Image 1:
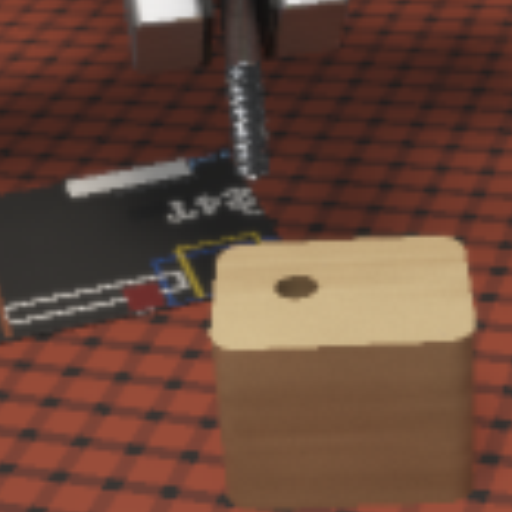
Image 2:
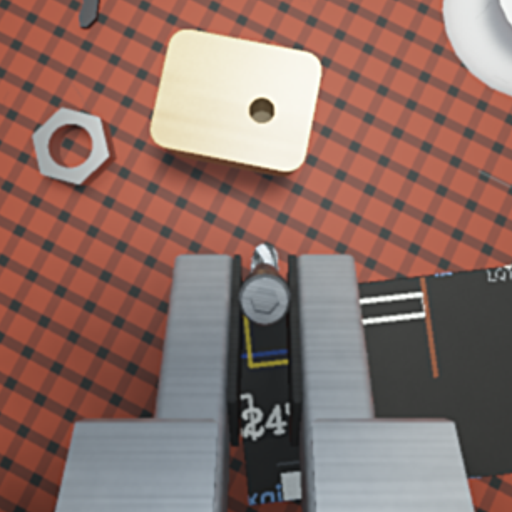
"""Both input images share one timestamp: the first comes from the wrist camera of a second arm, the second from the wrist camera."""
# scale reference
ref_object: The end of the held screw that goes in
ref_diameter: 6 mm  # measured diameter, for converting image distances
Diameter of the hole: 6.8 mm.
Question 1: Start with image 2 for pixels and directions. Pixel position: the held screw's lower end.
(264, 256)
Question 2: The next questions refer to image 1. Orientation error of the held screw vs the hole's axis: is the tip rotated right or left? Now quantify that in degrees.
1° right
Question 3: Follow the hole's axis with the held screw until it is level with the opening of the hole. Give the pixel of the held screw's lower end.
(253, 181)
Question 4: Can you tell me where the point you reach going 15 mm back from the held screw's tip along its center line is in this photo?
(244, 86)
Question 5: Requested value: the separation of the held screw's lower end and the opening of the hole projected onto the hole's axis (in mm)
2
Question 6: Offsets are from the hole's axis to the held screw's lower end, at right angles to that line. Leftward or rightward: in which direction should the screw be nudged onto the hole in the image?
Rightward
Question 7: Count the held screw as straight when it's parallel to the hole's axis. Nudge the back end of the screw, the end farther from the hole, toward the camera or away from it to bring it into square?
Toward the camera
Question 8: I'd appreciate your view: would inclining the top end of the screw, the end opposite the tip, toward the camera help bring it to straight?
Yes
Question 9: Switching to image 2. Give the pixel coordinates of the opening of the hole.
(261, 110)
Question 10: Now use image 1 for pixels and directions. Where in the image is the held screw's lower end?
(252, 172)
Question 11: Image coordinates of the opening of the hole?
(296, 287)
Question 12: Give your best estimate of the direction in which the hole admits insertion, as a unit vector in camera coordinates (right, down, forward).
[0.06, 0.81, 0.58]
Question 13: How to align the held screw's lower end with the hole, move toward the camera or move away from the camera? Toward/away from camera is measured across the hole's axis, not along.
toward
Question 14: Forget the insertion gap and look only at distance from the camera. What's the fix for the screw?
Move it toward the camera.
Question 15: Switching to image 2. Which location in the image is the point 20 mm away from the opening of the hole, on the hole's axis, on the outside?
(262, 95)
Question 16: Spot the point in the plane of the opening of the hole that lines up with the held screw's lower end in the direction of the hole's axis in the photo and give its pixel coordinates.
(264, 256)
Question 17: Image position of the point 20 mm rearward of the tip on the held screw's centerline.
(264, 277)
